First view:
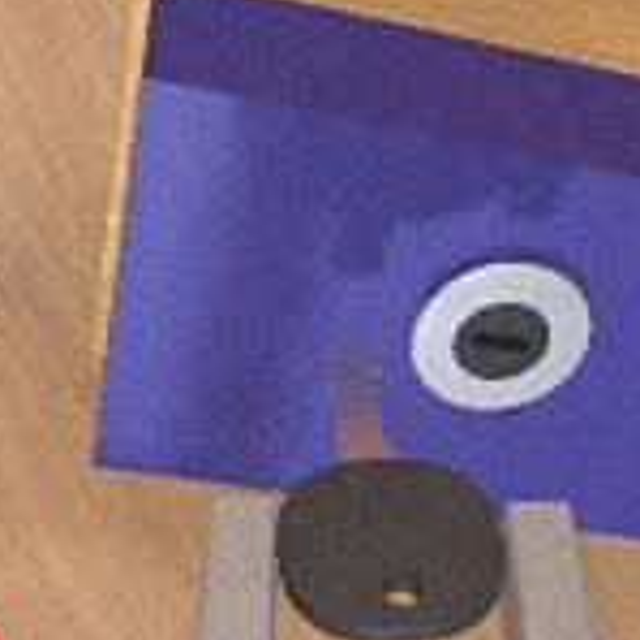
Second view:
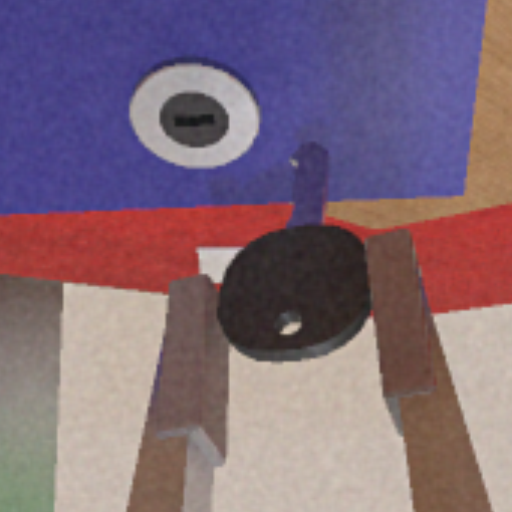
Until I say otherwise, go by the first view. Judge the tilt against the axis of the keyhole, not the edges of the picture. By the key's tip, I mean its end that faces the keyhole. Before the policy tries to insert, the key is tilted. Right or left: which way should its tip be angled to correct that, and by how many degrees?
Right, 4 degrees
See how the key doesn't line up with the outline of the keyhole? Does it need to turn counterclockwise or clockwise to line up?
clockwise
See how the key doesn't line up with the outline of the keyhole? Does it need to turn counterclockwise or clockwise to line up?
clockwise
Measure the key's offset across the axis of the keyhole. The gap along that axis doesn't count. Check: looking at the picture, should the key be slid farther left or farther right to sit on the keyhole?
Farther right
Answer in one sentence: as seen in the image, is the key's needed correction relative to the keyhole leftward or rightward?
Its needed correction is rightward.
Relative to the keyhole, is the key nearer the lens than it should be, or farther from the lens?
Nearer
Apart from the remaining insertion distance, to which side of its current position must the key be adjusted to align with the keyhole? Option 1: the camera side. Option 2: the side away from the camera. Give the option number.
2
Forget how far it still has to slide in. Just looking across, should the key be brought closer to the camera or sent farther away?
farther away
